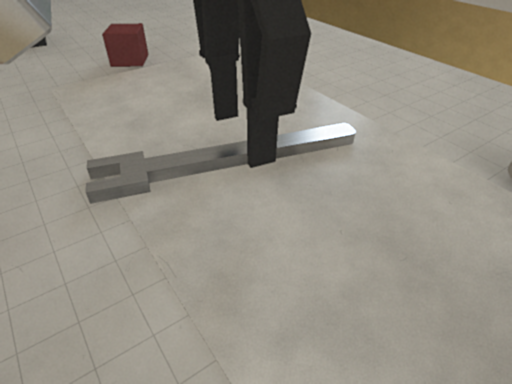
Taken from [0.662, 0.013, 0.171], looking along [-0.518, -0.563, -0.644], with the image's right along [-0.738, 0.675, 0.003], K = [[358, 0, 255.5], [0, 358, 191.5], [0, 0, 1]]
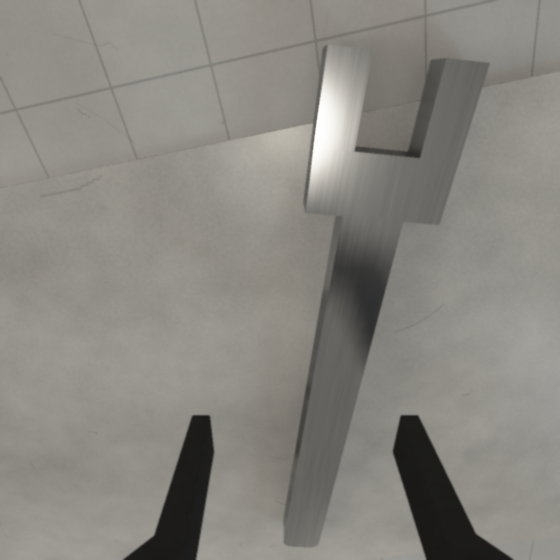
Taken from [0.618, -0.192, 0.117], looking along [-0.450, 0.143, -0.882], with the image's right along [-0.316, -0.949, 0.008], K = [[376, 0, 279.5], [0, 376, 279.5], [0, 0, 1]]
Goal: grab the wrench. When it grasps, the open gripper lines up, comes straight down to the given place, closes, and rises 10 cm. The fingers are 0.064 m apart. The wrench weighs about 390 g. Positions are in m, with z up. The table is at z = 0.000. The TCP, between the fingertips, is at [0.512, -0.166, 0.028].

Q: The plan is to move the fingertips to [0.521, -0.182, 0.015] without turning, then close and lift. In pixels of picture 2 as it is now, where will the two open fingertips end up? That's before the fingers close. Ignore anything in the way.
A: [248, 377] and [426, 377]

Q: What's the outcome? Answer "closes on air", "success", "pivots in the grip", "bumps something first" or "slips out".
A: closes on air

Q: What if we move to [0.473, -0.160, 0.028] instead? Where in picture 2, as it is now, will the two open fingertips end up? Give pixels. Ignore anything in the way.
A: [238, 502] and [400, 501]

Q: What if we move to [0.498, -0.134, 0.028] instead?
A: [148, 478] and [318, 478]
